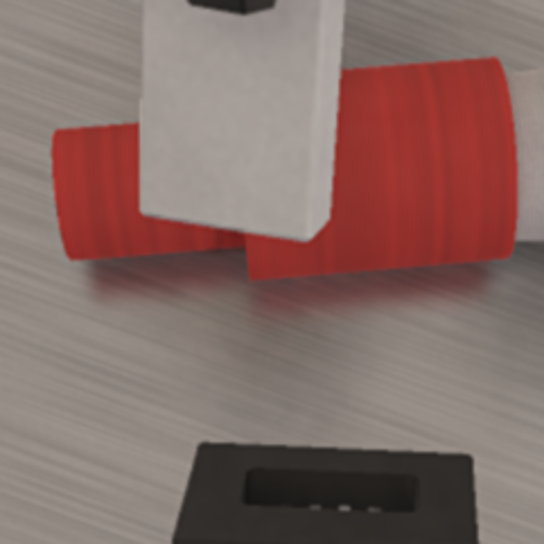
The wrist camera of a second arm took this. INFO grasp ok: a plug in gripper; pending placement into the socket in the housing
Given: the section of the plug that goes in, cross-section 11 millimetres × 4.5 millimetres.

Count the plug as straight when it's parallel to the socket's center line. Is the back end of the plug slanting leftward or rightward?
It slants rightward.

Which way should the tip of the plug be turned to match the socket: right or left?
Right

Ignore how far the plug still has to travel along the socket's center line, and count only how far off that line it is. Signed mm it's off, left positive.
6.3 mm

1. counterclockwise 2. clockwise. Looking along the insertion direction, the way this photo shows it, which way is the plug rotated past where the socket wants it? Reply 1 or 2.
2

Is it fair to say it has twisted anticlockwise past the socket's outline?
No

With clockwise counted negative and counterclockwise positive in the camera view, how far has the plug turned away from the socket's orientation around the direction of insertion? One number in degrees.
-13°
